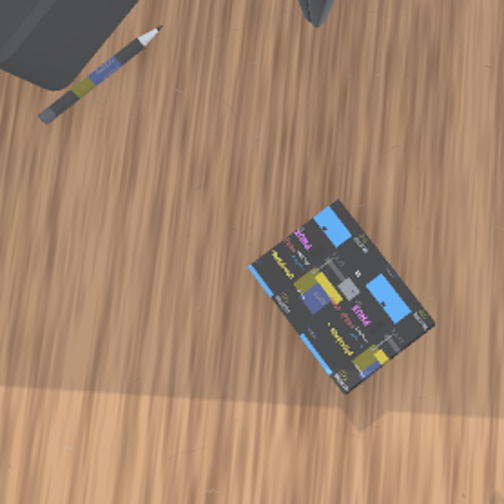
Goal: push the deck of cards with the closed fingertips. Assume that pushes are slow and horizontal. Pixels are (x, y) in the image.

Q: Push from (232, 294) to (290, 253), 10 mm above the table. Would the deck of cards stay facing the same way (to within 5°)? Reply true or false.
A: false
